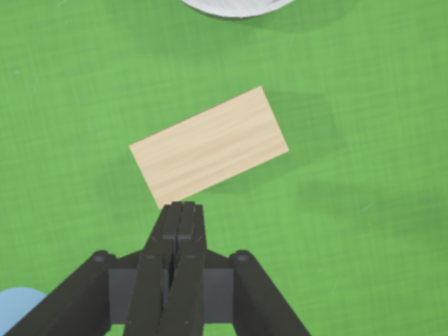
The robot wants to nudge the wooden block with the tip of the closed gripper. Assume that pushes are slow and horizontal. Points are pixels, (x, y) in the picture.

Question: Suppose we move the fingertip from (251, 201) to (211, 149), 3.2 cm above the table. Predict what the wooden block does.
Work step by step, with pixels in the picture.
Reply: In the picture, it goes mostly up.
The center of mass is at (209, 143).
The push's line passes through the center of mass.
Pushing up, through the center of mass, slides it with almost no turn.
Answer: It slides along with almost no turn.
